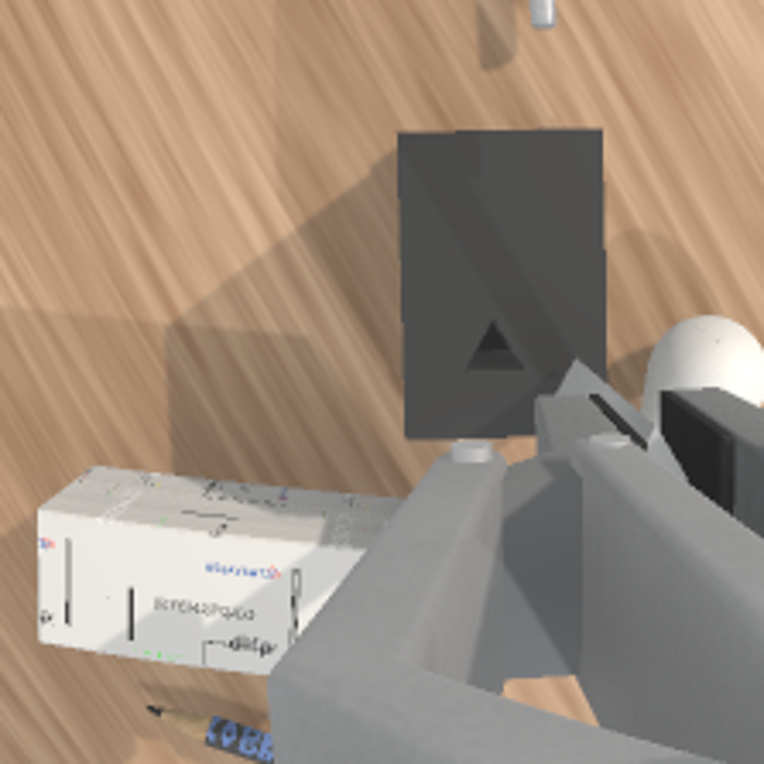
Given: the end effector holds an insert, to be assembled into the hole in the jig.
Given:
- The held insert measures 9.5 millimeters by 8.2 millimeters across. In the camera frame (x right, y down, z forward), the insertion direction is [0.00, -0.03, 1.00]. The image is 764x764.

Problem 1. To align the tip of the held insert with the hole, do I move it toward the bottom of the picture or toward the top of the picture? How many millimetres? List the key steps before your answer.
Leading end at [576, 383], hole at [493, 352]
Gap along the axis ≈ 3.3 mm
Pushed straight in, it lands at [573, 381]
Its miss has a component of 29.6 px toward the bottom of the picture
Scale that way ≈ 4.75 px/mm
Offset = 29.6 / 4.75 = 6.2 mm
Answer: Up, 6.2 mm
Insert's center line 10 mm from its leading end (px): [584, 391]
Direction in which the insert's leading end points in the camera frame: [-0.01, -0.03, 1.00]
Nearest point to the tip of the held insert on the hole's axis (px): [494, 354]
